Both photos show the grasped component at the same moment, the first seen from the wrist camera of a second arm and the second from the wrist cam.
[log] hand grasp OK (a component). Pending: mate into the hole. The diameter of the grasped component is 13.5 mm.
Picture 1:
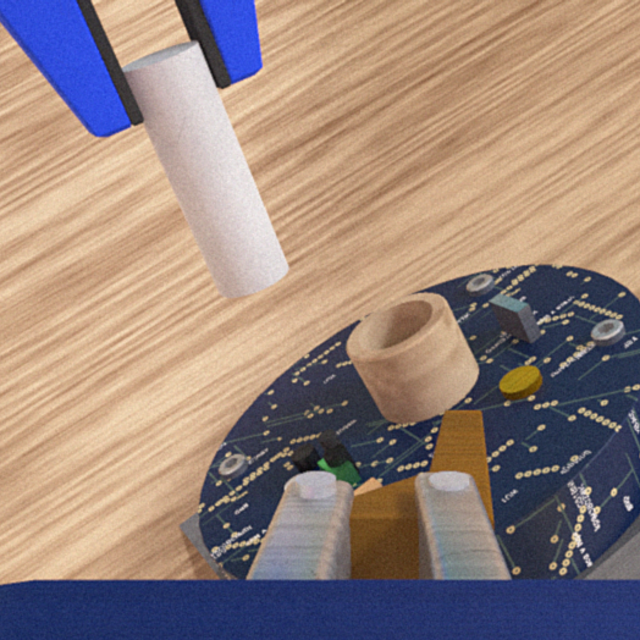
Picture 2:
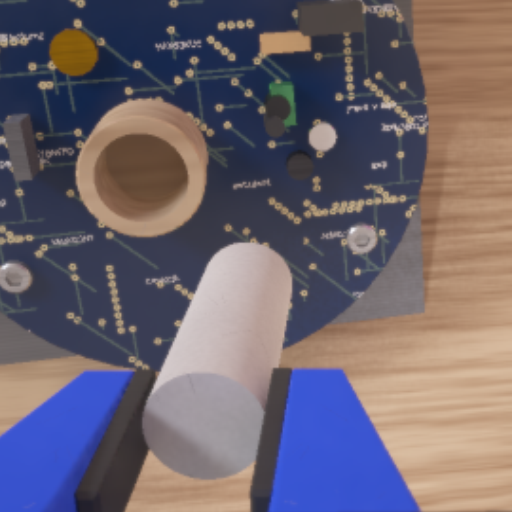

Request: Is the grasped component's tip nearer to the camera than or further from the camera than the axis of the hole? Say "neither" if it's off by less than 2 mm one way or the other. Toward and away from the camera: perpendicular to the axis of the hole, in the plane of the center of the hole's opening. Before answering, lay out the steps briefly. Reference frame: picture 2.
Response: Picture 2: leading end at (248, 283), hole at (141, 178)
Picture 1: leading end at (253, 279), hole at (395, 324)
Let g be the gap along the axis, d the offset away from picture 2's camera, and s the offset to the right in picture 2
s ≈ 18.3 mm
In picture 2 it looks 9.9 mm out along the axis: 0.28 g + 0.93 d - 0.21 s = 9.9
In picture 1 it looks 19.2 mm out along the axis: 0.9 g + 0.43 d - 0.03 s = 19.2
Solving: g = 17.4 mm, d = 9.5 mm
Answer: Further
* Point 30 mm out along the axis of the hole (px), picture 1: (319, 181)
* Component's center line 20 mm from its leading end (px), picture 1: (209, 175)
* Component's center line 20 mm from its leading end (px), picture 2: (230, 342)
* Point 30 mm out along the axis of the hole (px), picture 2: (120, 239)
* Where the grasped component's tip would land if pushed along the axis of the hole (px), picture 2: (246, 244)
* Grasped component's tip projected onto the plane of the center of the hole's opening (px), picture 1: (299, 355)
